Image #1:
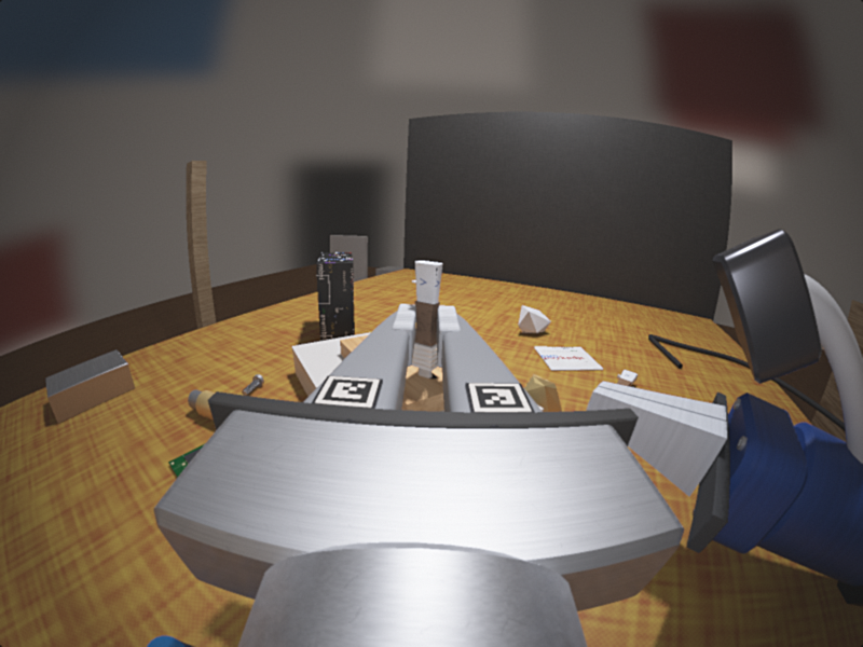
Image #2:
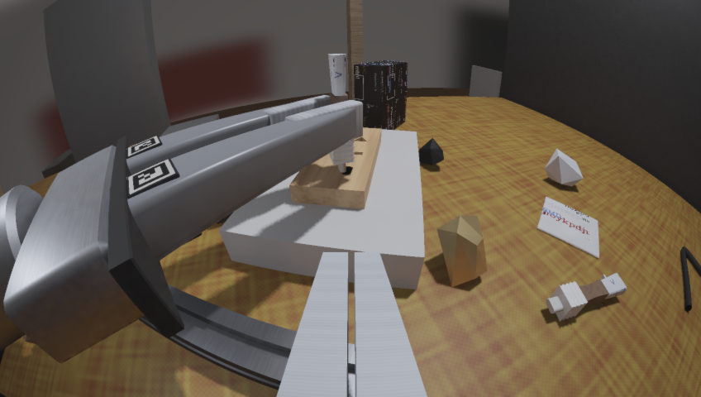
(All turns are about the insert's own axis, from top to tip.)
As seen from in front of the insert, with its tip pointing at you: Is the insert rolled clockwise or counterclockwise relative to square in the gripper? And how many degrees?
Counterclockwise, 31°
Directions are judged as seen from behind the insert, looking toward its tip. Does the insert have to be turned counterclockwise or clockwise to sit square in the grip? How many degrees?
Counterclockwise, 31°
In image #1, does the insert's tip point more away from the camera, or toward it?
Away
